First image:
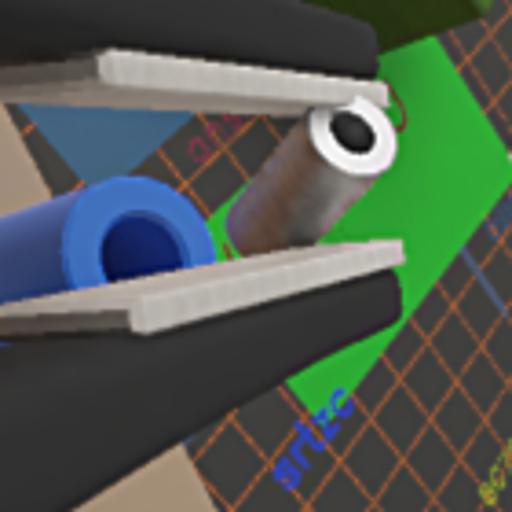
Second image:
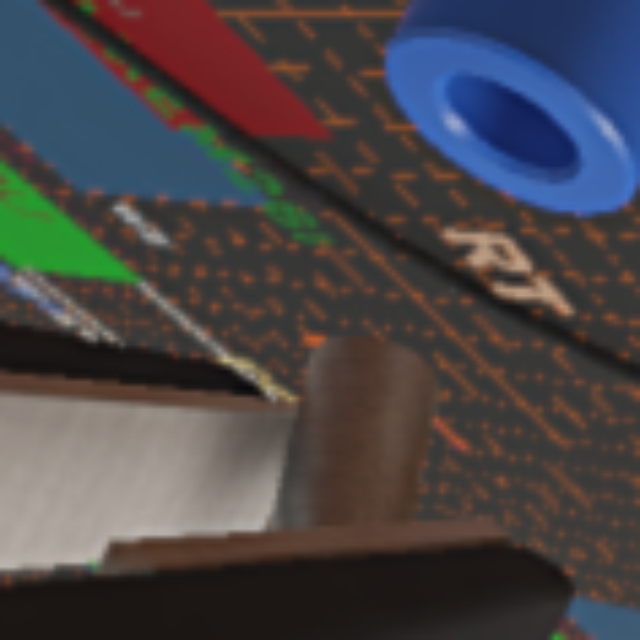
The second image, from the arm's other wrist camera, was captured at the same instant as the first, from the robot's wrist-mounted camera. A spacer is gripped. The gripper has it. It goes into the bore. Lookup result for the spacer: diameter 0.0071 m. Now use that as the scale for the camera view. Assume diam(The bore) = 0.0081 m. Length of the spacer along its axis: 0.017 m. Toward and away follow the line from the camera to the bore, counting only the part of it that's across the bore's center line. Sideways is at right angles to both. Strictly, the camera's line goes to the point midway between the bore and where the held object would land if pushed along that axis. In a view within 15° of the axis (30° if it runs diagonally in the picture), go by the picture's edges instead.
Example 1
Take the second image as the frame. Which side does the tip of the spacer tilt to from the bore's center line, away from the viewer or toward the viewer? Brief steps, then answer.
If it were straight, the spacer would be seen about 72° from end-on
It's seen about 56° from end-on
Its rear end leans 72 - 56 = 16° toward the viewer, so its tip points away from the viewer
So: away
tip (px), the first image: (267,231)
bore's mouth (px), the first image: (146,260)
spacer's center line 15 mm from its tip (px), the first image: (342,145)
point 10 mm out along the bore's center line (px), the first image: (214,241)
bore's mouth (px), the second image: (507,130)
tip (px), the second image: (375,375)
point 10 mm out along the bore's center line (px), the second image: (429,276)
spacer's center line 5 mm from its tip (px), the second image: (358,452)
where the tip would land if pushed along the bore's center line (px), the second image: (504,133)
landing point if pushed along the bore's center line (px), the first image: (152,262)

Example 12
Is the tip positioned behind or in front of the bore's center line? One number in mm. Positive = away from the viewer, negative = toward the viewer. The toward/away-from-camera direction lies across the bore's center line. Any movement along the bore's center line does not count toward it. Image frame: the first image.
0.5

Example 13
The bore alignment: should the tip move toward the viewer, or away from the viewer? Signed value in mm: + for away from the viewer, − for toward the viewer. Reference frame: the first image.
-0.5

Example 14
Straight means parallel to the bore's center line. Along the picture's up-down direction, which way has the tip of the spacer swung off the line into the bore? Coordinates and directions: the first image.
Downward
